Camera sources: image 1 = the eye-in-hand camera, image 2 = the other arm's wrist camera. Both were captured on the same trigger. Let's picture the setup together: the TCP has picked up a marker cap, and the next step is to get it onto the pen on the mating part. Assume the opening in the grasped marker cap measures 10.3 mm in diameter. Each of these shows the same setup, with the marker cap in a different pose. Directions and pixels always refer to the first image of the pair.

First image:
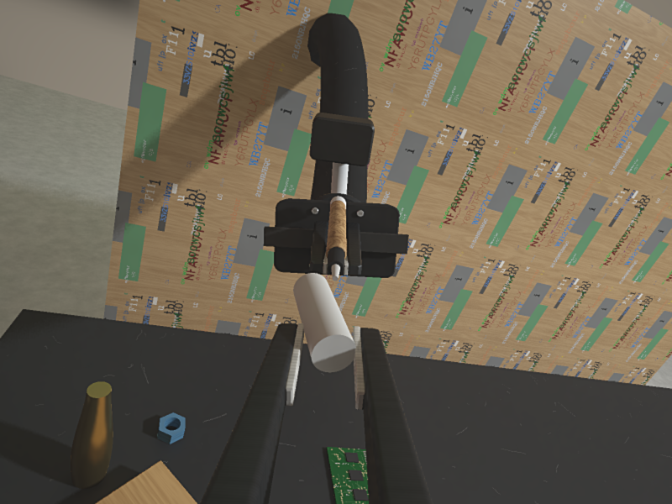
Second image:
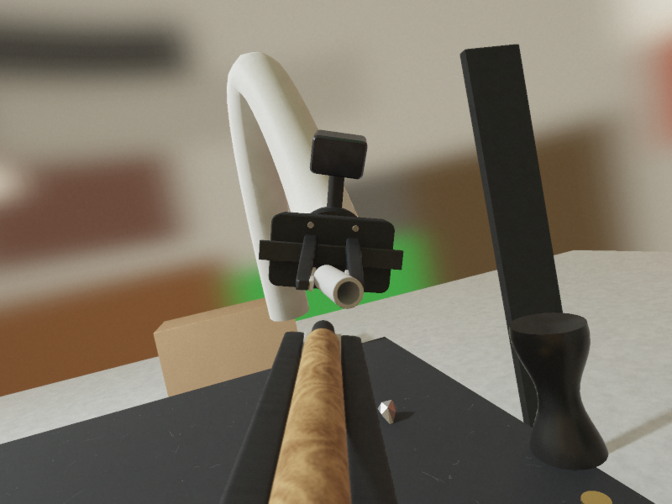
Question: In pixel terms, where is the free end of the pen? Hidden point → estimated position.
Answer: x=335, y=278
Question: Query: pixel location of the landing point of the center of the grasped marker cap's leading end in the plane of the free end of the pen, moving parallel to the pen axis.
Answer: x=314, y=261
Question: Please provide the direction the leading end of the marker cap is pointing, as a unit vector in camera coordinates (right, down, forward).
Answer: [-0.23, -0.40, 0.89]

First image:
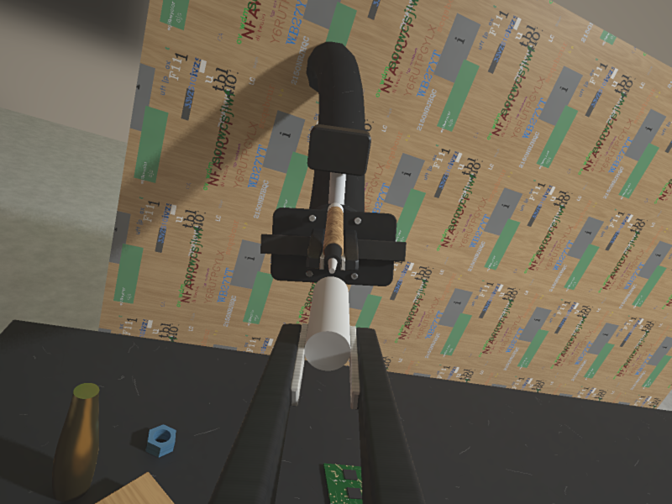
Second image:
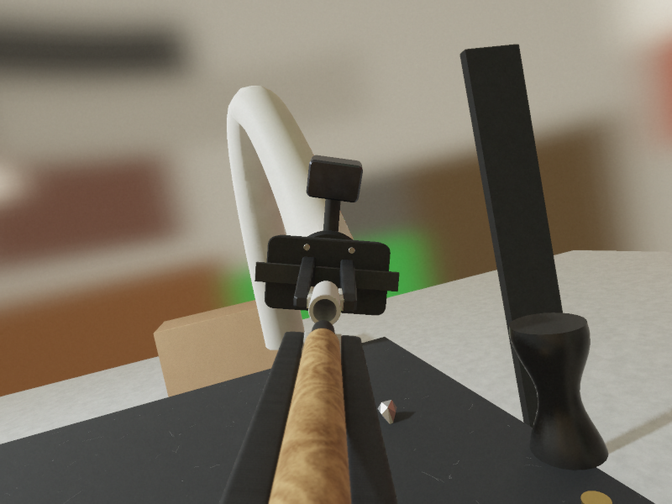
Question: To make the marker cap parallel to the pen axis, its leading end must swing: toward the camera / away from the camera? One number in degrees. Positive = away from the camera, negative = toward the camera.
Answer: 0
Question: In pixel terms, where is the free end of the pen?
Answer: x=332, y=270
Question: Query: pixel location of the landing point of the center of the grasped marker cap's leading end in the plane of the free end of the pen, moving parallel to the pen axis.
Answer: x=332, y=270
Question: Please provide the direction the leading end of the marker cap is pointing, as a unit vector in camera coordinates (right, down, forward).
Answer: [0.01, -0.34, 0.94]

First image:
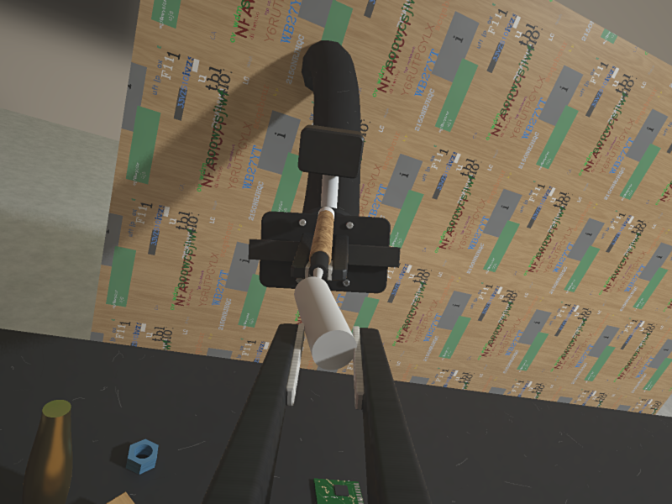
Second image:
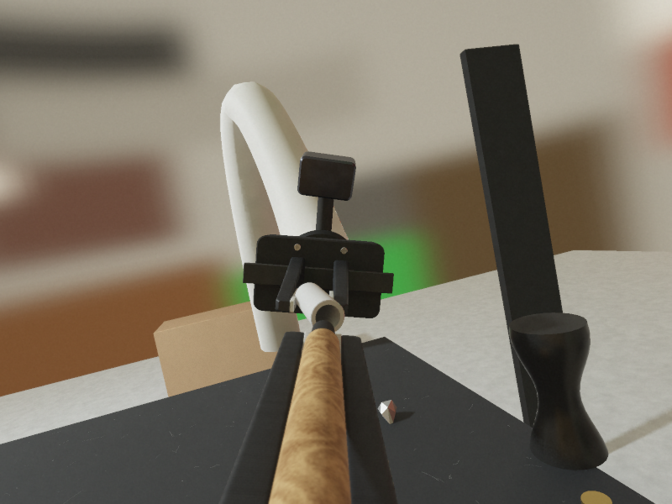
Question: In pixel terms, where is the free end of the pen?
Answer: x=316, y=281
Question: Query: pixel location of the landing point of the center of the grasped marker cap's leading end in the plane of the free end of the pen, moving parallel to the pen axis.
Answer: x=313, y=281
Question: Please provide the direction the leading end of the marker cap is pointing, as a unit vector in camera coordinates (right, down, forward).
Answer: [-0.23, -0.33, 0.92]
